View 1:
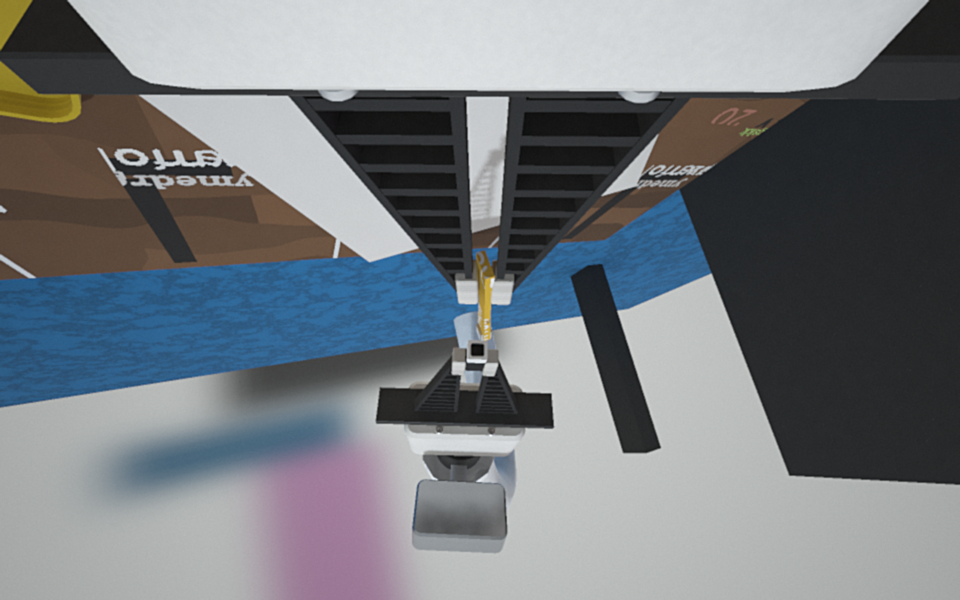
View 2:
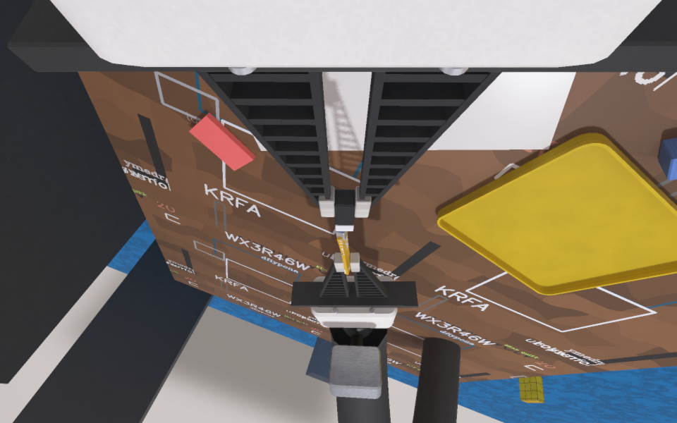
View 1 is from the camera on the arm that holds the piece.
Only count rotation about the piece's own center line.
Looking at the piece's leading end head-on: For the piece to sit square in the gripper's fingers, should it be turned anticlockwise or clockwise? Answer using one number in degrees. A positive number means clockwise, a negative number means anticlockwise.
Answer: -19

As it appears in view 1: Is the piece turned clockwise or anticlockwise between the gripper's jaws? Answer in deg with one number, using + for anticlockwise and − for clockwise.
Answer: 19
